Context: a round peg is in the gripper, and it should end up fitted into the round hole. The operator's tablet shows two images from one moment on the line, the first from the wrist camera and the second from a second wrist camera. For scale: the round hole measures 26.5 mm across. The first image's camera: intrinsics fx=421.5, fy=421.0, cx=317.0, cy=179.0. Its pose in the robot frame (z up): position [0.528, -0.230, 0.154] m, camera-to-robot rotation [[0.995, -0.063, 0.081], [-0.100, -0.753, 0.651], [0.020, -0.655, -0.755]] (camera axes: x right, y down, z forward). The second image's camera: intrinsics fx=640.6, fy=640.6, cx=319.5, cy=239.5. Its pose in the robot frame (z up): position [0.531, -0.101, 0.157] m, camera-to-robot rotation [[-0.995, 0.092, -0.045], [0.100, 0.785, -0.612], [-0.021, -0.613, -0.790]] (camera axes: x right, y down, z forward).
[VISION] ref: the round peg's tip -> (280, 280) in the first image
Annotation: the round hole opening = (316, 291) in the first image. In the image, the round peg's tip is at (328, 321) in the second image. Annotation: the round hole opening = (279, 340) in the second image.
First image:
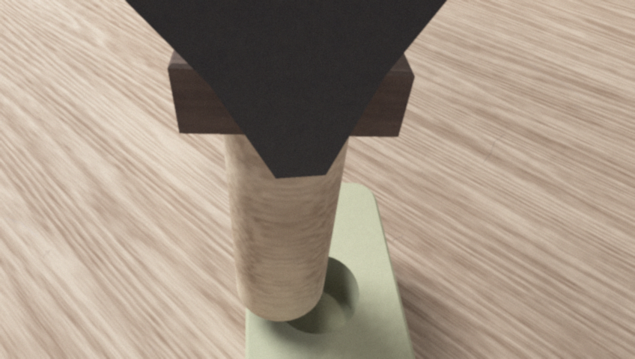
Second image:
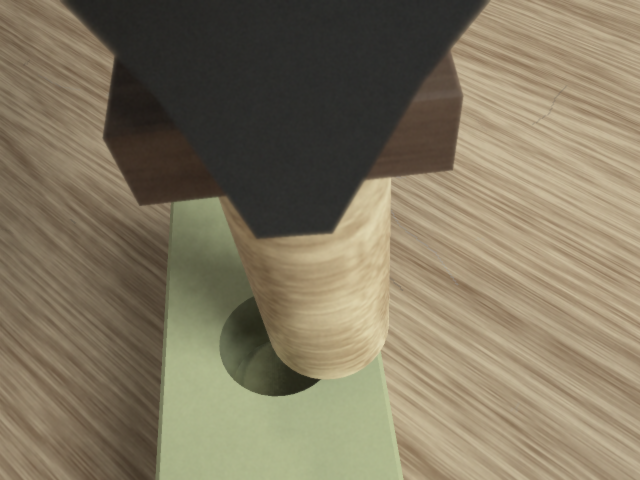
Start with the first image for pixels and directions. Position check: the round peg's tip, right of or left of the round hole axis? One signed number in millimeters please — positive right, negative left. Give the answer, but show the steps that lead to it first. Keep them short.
Bottom at (280, 280), round hole at (316, 291)
Gap along the axis ≈ 7.4 mm
Pushed straight in, it lands at (281, 292)
Its miss has a component of 35.0 px left
Scale that way ≈ 3.23 px/mm
Offset = 35.0 / 3.23 = 10.8 mm
Answer: -10.8
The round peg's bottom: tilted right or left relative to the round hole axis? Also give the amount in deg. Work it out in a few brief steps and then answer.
Bottom at (280, 280)
30 mm back along its center line: (283, 214)
If it were straight, that would be at (274, 222)
The difference has a component of 8.3 px right
At about 4.1 px/mm, that's 8.3 / 4.1 = 2.0 mm
Its rear end leans asin(2.0 / 30) = 4° that way, so its bottom points left
Answer: Left, 4°
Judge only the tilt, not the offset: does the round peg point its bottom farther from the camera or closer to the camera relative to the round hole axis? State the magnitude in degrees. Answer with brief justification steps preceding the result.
If it were straight, the round peg would be seen about 28° from end-on
It's seen about 32° from end-on
Its rear end leans 32 - 28 = 4° farther from the camera, so its bottom points closer to the camera
Answer: Closer, 4°
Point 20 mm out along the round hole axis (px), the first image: (318, 258)
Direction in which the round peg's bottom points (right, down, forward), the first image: [-0.08, 0.72, 0.69]
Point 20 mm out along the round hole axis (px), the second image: (272, 290)
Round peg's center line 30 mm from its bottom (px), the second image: (315, 245)
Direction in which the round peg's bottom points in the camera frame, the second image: [0.08, 0.54, 0.84]
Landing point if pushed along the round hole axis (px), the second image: (328, 338)
